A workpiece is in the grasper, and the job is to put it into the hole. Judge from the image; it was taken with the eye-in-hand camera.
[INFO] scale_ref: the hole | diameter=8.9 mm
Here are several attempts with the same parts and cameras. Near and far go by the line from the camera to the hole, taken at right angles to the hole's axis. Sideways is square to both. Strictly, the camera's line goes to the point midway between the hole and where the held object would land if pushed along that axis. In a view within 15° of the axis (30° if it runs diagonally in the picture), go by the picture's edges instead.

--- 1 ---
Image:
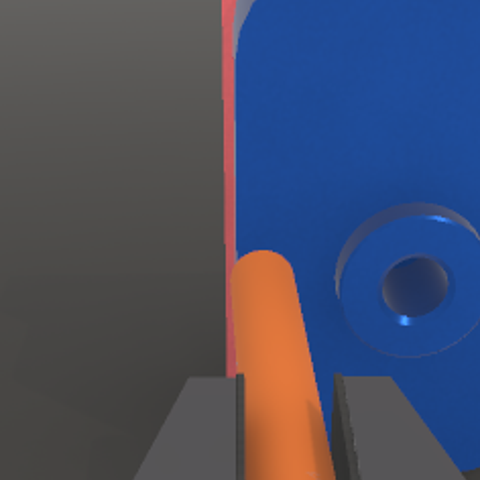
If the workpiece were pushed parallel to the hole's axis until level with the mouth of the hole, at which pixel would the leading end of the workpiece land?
(261, 275)

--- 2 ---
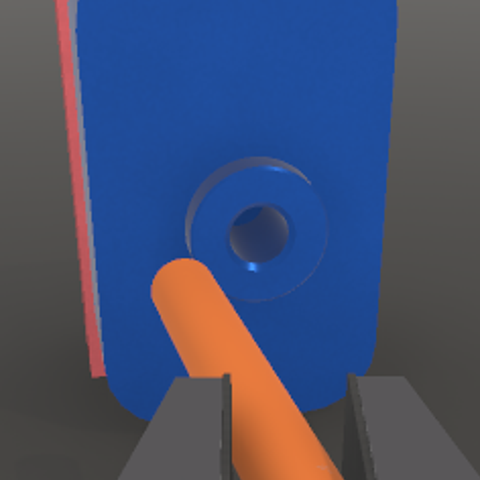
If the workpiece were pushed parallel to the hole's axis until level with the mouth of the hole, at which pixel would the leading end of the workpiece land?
(166, 244)

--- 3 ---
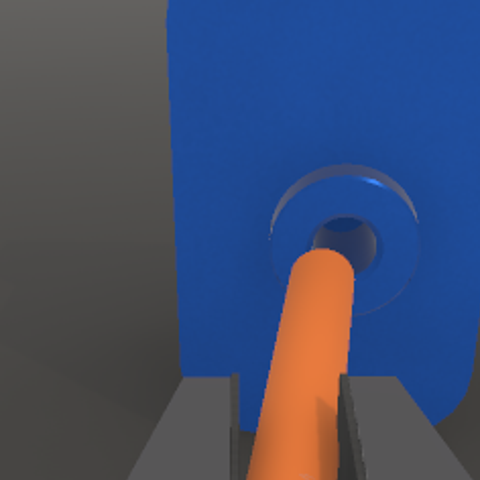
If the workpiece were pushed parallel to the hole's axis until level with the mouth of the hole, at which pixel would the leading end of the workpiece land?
(322, 254)

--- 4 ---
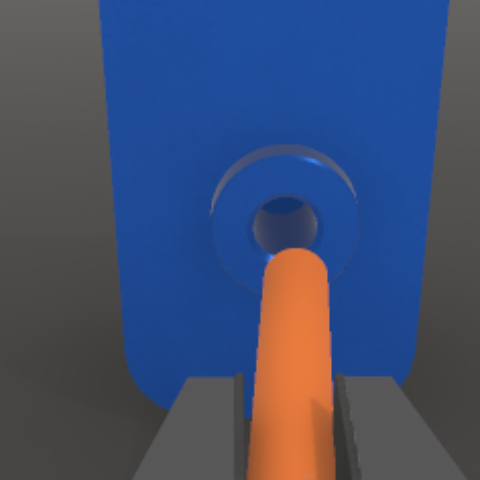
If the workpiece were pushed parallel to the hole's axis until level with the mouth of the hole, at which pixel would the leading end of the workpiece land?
(292, 249)

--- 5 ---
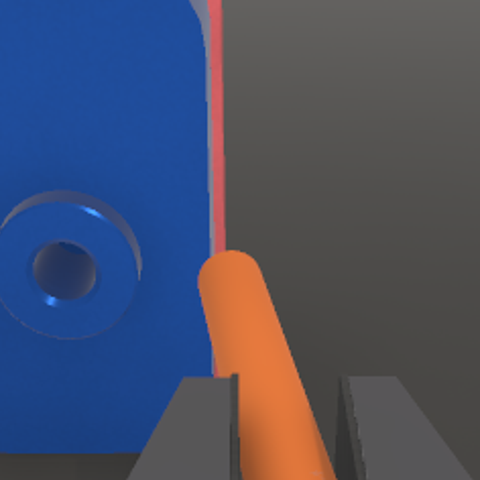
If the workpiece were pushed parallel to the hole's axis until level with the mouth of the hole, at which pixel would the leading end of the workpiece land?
(229, 254)

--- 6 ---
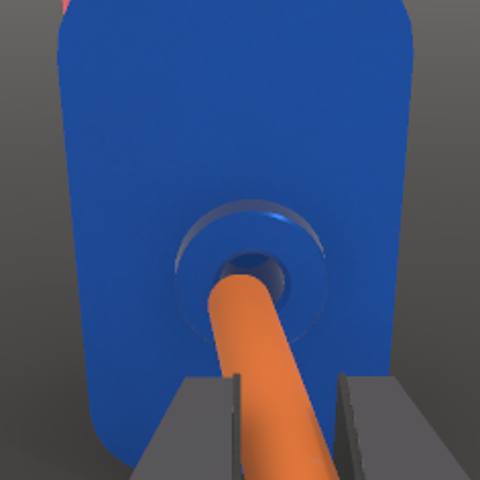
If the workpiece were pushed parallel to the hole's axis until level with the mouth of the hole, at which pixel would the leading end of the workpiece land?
(238, 296)

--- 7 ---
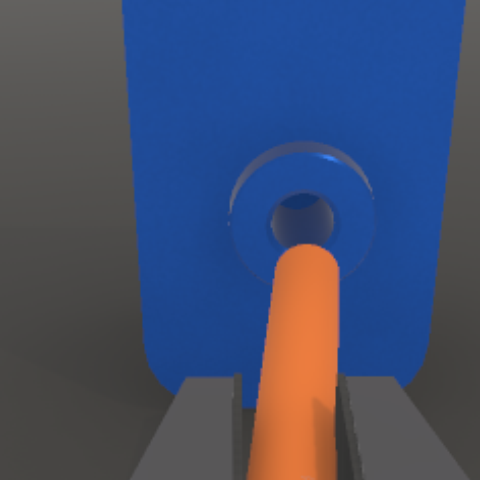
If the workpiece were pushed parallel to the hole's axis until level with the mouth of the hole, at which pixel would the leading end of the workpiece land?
(302, 235)

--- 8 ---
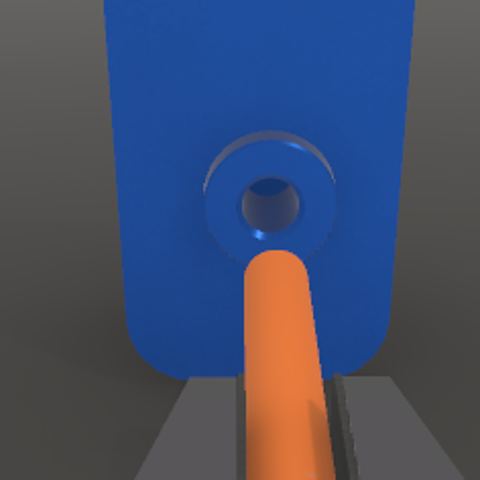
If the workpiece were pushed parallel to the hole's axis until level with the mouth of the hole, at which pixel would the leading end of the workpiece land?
(270, 207)
